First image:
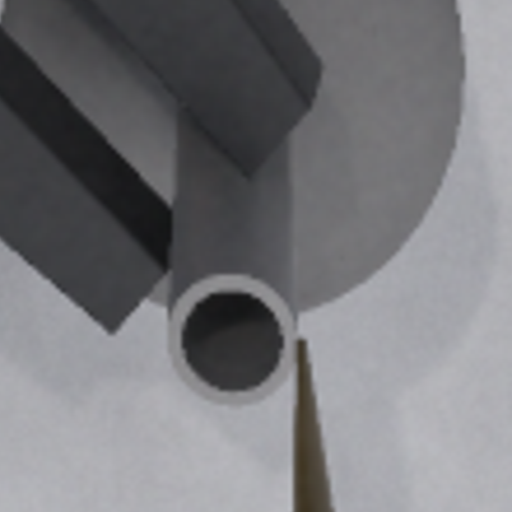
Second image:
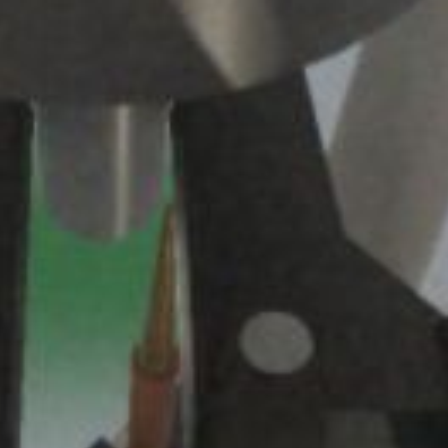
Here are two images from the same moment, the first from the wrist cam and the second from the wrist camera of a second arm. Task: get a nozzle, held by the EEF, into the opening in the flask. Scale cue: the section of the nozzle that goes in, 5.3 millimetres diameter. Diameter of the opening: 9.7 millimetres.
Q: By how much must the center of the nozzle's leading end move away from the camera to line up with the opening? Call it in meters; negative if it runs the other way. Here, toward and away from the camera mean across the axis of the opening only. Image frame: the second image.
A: -0.0023
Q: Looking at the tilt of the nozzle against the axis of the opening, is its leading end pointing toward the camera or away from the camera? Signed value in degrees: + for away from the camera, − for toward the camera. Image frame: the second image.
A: -1
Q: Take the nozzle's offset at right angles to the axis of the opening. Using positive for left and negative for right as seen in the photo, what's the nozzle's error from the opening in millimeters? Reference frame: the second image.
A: -7.2 mm
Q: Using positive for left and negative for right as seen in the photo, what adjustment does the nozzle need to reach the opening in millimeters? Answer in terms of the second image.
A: +7.2 mm
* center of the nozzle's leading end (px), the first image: [301, 343]
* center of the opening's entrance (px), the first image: [232, 342]
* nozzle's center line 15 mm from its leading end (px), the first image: [307, 431]
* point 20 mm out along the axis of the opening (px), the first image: [231, 453]
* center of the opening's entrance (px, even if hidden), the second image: [101, 186]
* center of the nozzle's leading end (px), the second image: [169, 206]
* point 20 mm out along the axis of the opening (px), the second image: [101, 268]
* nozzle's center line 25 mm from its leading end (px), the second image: [161, 295]
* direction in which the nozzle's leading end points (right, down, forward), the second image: [0.00, -0.48, -0.88]
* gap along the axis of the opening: 0.0083 m
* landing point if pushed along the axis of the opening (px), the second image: [173, 169]
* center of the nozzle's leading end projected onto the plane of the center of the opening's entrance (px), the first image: [299, 299]
